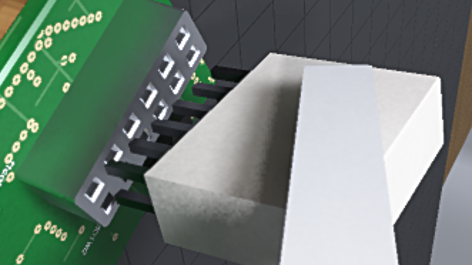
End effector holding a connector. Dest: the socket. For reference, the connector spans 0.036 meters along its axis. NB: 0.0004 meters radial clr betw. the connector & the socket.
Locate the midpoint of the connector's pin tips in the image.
[169, 130]
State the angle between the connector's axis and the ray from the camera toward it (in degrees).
54 deg
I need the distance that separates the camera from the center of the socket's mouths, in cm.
11.9 cm
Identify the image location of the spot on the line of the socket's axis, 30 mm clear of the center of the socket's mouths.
[335, 188]
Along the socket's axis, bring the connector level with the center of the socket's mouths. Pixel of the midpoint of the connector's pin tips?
[155, 124]
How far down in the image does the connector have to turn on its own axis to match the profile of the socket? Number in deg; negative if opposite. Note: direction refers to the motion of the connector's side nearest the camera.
28
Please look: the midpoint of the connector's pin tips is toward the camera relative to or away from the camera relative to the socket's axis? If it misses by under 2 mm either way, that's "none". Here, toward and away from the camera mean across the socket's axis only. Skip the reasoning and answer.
Away
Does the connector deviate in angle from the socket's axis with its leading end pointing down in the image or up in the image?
Down
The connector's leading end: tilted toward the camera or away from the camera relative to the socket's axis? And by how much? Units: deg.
Away, 9 deg
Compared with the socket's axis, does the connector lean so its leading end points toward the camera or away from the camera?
Away
